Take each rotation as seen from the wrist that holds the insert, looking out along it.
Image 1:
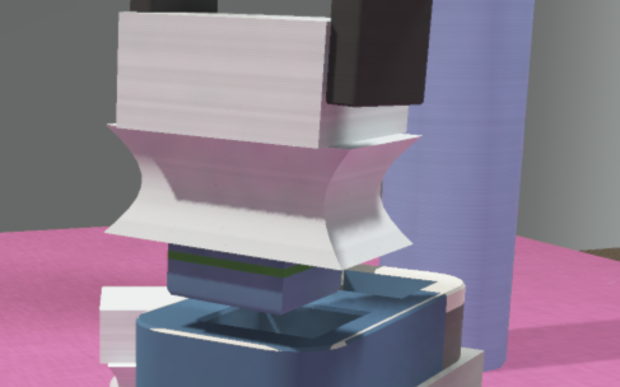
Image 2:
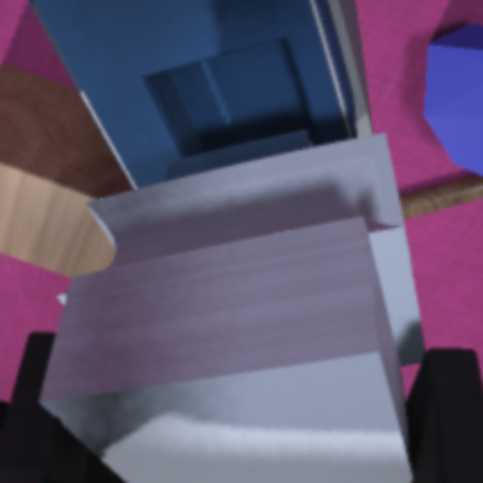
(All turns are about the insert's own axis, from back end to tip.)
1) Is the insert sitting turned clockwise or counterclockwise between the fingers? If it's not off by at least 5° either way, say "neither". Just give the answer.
Counterclockwise
